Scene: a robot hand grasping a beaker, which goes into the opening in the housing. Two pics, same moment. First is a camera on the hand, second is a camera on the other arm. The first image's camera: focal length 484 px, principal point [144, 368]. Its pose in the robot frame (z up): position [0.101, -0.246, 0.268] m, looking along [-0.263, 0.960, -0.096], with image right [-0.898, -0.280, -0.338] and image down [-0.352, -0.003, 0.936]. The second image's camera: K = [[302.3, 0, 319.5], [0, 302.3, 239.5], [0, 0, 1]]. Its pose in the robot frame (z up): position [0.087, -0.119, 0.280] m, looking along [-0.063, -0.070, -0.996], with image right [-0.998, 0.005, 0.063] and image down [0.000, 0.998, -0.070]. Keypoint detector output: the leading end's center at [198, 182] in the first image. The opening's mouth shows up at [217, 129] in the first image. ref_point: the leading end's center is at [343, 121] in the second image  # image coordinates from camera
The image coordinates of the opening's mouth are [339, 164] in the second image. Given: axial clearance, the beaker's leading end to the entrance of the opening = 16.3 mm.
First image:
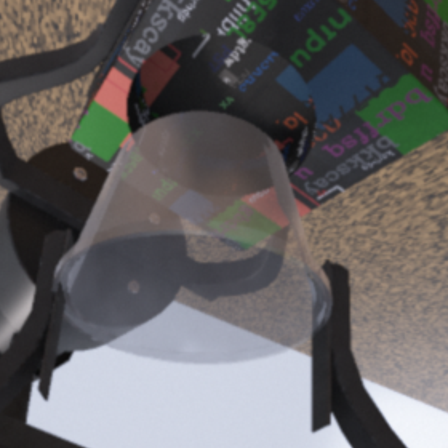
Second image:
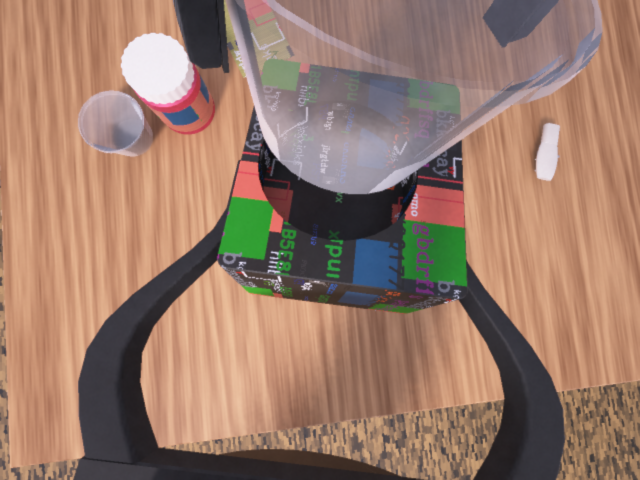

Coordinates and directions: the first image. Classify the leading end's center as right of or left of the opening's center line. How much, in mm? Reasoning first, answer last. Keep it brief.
Leading end at [198, 182], opening at [217, 129]
Gap along the axis ≈ 16.3 mm
Pushed straight in, it lands at [214, 126]
Its miss has a component of 3.8 px left
Scale that way ≈ 4.41 px/mm
Offset = 3.8 / 4.41 = 0.9 mm
=> 0.9 mm left
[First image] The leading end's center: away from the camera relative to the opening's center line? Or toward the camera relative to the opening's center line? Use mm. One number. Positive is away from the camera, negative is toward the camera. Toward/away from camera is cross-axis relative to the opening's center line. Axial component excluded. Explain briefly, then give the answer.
The first image: leading end at [198, 182], opening at [217, 129]
The second image: leading end at [343, 121], opening at [339, 164]
Let g be the gap along the axis, d the offset away from the first image's camera, and s the offset to the right in the first image
s ≈ -0.9 mm
In the first image it looks 10.8 mm out along the axis: 0.68 g + 0.73 d = 10.8
In the second image it looks 9.0 mm out along the axis: 0.55 g - 0.73 d + 0.41 s = 9.0
Solving: g = 16.4 mm, d = -0.5 mm
=> -0.5
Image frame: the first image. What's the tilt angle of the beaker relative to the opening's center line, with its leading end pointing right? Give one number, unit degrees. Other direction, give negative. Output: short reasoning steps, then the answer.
Leading end at [198, 182]
30 mm back along its center line: [187, 306]
If it were straight, that would be at [164, 303]
The difference has a component of 23.6 px right
At about 5.17 px/mm, that's 23.6 / 5.17 = 4.6 mm
Its back end leans asin(4.6 / 30) = 9° that way, so its leading end points left
=> -9
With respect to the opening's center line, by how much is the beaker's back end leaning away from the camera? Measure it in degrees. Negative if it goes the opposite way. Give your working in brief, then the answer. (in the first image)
If it were straight, the beaker would be seen about 49° from end-on
It's seen about 48° from end-on
Its back end leans 49 - 48 = 1° toward the camera, so its leading end points away from the camera
=> -1
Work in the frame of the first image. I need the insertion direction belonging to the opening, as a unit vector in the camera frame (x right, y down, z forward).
[0.26, -0.91, 0.34]
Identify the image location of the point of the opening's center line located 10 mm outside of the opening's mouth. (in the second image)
[344, 141]
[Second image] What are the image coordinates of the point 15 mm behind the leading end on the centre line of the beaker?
[367, 57]
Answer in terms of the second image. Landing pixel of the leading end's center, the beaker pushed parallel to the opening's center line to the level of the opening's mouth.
[335, 163]
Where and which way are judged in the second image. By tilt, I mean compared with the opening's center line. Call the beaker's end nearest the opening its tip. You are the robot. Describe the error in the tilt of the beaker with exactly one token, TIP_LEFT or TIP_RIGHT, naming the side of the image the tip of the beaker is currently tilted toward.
TIP_LEFT
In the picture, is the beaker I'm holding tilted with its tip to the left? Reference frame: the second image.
Yes
